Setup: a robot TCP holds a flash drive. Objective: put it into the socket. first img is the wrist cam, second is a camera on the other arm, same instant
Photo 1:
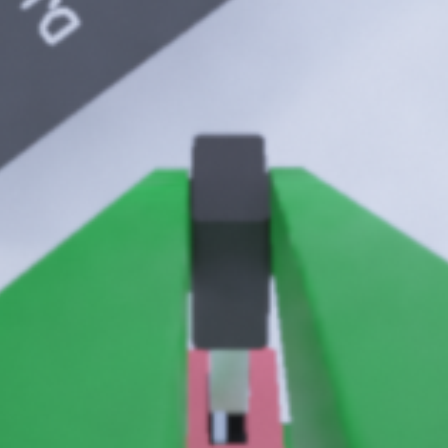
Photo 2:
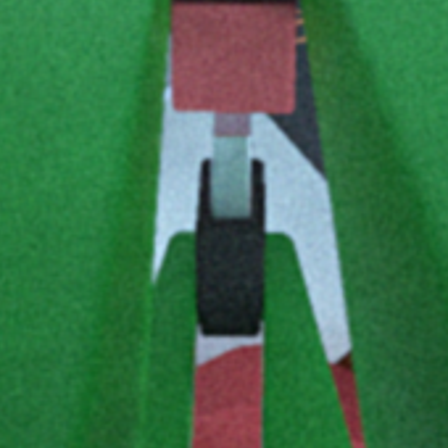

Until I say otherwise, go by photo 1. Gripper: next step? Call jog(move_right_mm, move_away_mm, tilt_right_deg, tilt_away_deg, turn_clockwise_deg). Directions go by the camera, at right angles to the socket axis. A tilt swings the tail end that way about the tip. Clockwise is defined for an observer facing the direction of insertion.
jog(-0.1, 0.1, 0, 0, 0)
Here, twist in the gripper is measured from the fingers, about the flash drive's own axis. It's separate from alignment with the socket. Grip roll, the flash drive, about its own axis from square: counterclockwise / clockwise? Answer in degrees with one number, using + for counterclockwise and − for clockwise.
0.0
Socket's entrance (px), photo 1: [226, 407]
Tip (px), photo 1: [228, 376]
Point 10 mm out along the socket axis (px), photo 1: [227, 350]
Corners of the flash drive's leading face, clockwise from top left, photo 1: [209, 341], [245, 341], [248, 413], [210, 414]
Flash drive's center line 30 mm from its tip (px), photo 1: [229, 176]
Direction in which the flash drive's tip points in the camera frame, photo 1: [0.01, 0.80, 0.60]
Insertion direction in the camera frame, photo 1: [0.01, 0.80, 0.60]
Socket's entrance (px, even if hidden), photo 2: [234, 67]
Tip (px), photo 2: [232, 108]
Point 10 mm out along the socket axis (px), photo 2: [233, 139]
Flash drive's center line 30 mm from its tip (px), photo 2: [230, 299]
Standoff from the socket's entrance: 5.7 mm
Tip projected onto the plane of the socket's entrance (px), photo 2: [232, 67]
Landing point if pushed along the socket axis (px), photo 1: [228, 408]
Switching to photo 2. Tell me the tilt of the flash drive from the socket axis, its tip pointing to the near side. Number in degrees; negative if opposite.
-0.1
